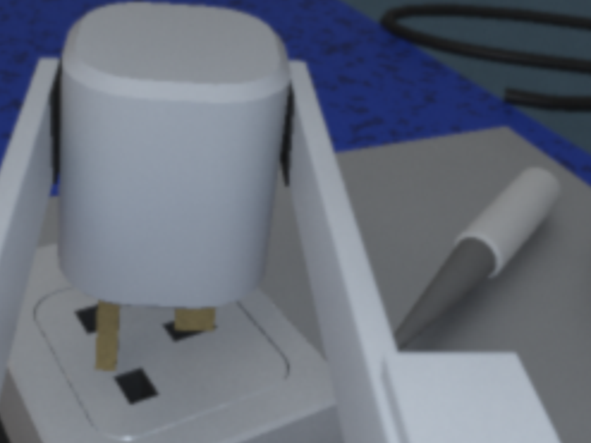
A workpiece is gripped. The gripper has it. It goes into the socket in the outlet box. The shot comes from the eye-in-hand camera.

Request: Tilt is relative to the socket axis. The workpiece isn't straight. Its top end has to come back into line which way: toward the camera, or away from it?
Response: away

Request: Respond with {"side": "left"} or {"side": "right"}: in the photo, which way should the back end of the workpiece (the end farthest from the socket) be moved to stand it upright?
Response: {"side": "left"}

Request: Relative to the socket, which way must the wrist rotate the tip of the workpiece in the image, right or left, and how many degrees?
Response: Right, 3 degrees

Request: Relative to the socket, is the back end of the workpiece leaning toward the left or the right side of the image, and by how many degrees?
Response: Toward the right side, 3 degrees

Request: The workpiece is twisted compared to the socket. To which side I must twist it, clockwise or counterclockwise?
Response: Counterclockwise

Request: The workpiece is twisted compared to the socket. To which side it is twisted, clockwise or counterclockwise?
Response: Clockwise

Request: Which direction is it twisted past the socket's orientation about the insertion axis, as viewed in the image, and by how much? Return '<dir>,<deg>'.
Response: clockwise,26
